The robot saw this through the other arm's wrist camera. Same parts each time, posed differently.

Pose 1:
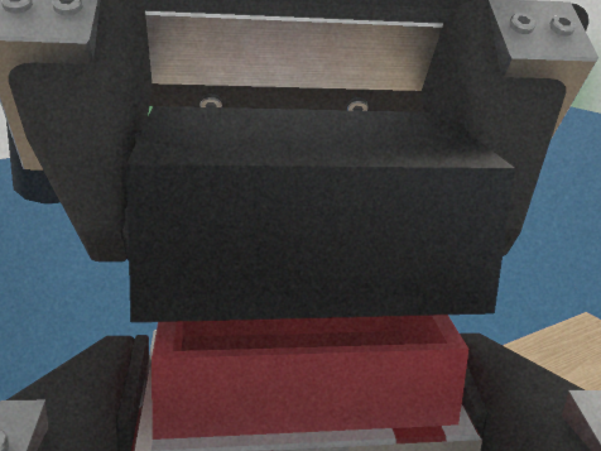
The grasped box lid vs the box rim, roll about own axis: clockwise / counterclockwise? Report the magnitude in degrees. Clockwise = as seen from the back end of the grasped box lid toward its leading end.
0.0 degrees
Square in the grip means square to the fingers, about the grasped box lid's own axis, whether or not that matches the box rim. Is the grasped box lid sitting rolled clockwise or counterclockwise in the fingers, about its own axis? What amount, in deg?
0.0 degrees
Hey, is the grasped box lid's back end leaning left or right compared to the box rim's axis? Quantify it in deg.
Left, 0.1 degrees
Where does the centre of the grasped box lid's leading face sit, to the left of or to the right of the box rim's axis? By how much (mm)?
Left, 0.1 mm
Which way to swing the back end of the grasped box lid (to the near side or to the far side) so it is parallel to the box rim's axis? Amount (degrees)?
0.0 degrees

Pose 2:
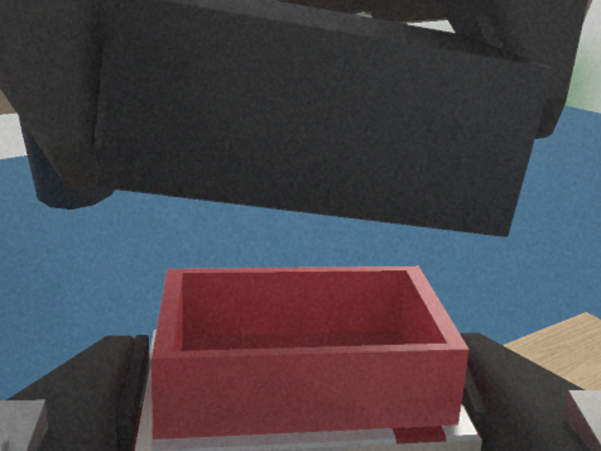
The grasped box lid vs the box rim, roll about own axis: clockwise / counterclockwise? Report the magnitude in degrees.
0.0 degrees
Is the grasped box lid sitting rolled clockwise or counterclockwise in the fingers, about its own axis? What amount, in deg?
Clockwise, 0.1 degrees
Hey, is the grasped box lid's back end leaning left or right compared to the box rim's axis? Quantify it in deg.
Right, 7.2 degrees
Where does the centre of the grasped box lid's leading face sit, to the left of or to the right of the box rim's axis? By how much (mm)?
Left, 1.9 mm
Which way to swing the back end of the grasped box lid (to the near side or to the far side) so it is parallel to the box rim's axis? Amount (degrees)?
Near side, 0.7 degrees

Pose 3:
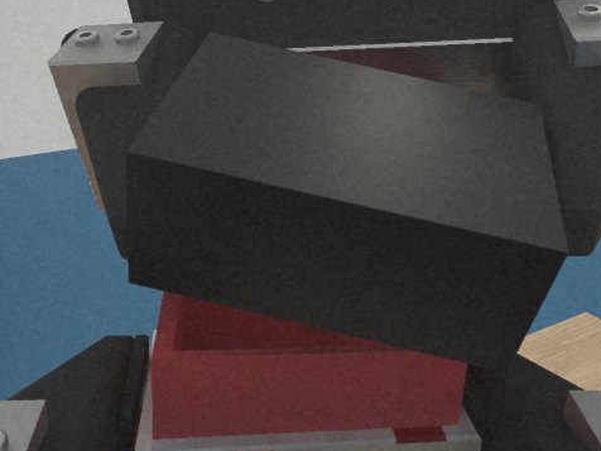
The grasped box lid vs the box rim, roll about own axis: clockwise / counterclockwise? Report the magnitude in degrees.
Clockwise, 15.2 degrees
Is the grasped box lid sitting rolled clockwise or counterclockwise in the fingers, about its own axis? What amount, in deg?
Clockwise, 4.6 degrees
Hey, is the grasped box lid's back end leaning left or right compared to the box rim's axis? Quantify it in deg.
Right, 6.3 degrees
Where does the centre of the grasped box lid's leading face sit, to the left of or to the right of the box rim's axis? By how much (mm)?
Right, 4.0 mm
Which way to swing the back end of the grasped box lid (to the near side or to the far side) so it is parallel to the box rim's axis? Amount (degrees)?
Far side, 19.7 degrees

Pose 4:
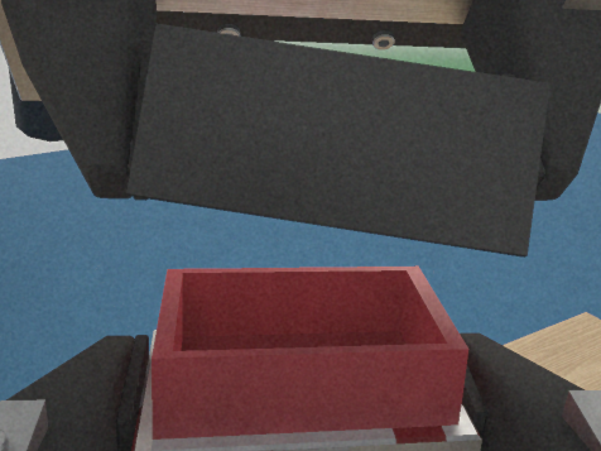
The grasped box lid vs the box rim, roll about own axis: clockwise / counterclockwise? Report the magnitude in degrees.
Clockwise, 10.4 degrees
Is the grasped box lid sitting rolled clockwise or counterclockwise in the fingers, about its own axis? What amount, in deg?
Clockwise, 9.0 degrees
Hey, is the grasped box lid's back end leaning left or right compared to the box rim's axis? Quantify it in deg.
Right, 5.4 degrees
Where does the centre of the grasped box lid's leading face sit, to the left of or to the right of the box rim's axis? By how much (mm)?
Right, 2.6 mm
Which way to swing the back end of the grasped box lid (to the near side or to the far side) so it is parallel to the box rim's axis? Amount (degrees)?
Near side, 19.5 degrees

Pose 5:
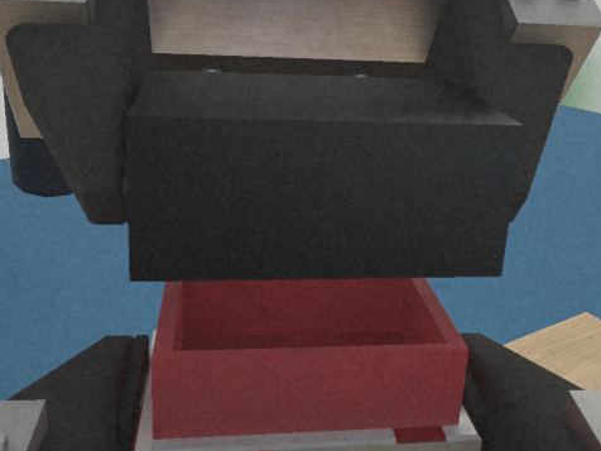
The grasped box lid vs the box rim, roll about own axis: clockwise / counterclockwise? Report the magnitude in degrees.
0.0 degrees
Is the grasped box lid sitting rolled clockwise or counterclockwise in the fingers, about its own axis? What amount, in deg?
0.0 degrees
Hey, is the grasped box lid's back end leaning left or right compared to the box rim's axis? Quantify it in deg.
0.0 degrees
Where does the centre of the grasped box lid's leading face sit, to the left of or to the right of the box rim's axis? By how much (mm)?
0.0 mm
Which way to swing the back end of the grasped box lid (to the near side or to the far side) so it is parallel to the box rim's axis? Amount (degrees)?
0.0 degrees

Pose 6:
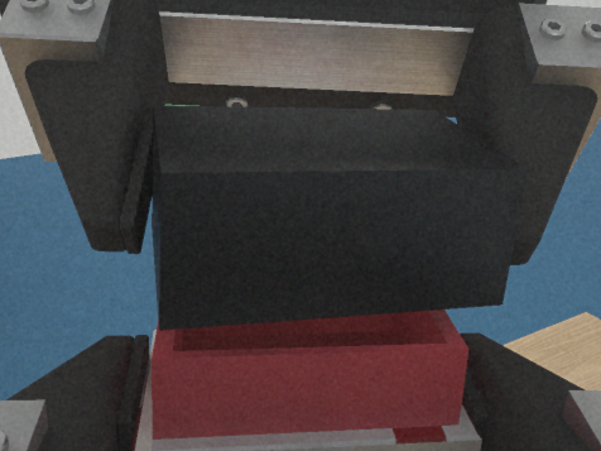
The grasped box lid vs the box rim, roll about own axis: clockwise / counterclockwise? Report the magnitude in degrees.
Counterclockwise, 7.4 degrees
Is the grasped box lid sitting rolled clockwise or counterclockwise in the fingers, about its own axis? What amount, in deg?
Counterclockwise, 12.8 degrees
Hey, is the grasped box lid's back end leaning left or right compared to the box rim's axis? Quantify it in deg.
Right, 1.6 degrees
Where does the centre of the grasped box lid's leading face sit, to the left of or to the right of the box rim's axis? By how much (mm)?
Right, 1.3 mm
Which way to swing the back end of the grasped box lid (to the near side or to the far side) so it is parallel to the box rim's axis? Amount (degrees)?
Far side, 1.4 degrees

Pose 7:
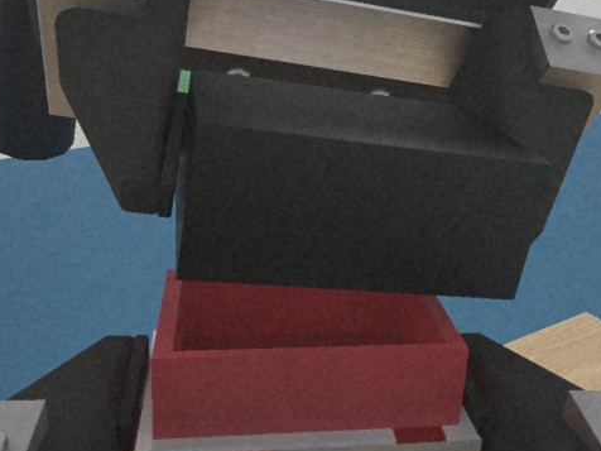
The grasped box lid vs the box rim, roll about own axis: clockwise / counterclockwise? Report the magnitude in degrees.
Counterclockwise, 4.2 degrees
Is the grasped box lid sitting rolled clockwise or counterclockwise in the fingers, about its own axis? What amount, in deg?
Counterclockwise, 3.6 degrees
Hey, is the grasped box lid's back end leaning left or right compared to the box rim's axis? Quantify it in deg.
Right, 7.3 degrees
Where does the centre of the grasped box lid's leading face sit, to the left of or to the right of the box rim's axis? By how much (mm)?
Right, 3.9 mm
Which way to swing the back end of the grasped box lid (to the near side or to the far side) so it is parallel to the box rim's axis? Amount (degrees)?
Far side, 0.4 degrees

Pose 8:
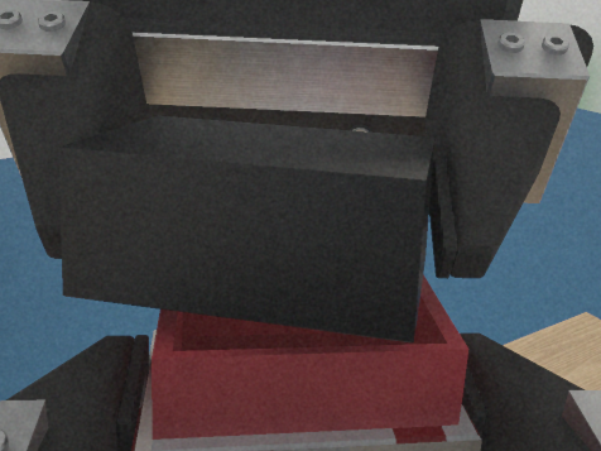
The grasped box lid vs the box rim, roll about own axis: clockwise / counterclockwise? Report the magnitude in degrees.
Clockwise, 19.5 degrees
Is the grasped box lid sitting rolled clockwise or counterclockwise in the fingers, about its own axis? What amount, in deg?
Clockwise, 10.5 degrees
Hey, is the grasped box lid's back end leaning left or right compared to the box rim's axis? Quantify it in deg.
Left, 0.5 degrees
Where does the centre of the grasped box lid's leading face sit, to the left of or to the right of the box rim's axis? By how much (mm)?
Left, 7.5 mm
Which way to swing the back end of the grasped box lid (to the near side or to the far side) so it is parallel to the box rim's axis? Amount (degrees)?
Near side, 4.9 degrees
